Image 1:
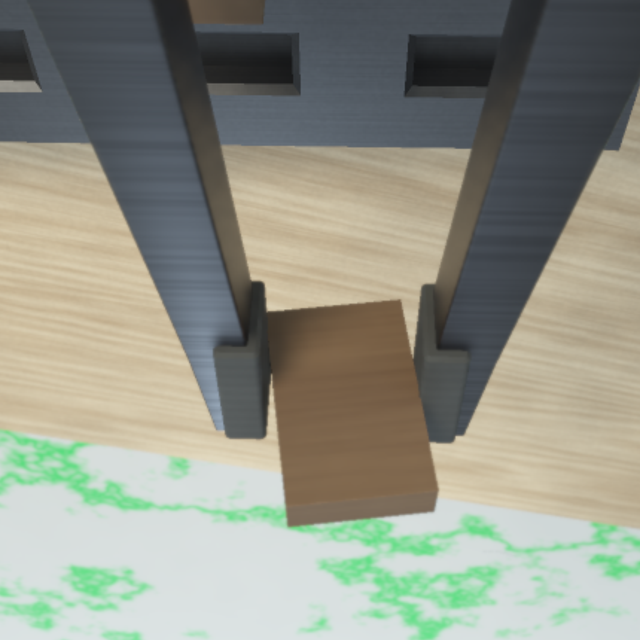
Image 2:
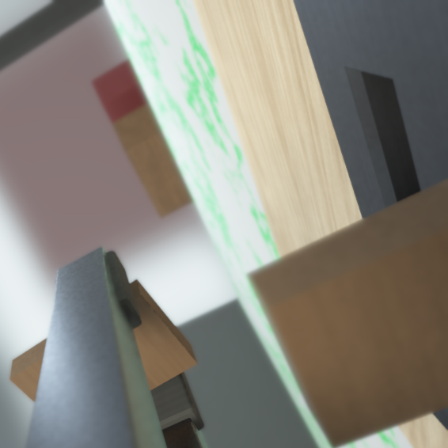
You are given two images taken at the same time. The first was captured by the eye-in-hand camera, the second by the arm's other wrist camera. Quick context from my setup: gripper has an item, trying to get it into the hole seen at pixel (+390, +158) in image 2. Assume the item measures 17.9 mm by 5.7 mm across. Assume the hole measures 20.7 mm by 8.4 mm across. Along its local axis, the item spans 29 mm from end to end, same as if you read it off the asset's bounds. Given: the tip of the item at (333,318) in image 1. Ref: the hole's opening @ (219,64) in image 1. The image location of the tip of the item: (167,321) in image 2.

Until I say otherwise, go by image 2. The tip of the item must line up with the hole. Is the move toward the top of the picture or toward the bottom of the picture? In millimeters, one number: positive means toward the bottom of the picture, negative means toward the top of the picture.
-7.4
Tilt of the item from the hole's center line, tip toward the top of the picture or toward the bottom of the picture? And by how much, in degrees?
Up, 7°
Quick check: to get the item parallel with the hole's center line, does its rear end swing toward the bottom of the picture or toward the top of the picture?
Up
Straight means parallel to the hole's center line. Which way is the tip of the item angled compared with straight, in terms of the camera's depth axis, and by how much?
Toward the camera, 5°
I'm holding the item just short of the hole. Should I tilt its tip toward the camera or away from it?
Away from the camera.
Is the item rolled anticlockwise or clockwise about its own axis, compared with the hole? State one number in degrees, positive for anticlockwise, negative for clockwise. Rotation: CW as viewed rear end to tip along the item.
0
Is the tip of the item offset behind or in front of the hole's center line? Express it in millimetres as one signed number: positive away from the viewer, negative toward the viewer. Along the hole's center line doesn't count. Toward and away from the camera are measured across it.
+20.1
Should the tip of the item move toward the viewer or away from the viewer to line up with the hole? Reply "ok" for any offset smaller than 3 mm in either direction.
Toward
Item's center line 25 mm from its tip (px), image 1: (357,482)
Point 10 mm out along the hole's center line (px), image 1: (213,111)
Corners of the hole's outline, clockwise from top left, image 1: (142,38), (290,39), (292,89), (151,87)
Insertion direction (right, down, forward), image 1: [0.02, -0.84, 0.55]
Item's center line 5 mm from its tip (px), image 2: (144,335)
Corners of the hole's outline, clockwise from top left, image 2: (351,76), (389,86), (428,239), (390,214)
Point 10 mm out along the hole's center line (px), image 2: (310,197)
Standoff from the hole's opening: 35.2 mm
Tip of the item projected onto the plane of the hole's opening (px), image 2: (369,227)
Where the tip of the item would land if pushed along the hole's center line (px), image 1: (337,137)
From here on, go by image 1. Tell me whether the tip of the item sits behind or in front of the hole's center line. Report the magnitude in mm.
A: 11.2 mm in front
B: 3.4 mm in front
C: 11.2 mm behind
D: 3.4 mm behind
C
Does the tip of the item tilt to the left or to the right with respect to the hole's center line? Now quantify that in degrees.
Left, 8°
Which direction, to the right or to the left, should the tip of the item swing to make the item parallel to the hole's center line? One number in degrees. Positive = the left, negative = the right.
-8
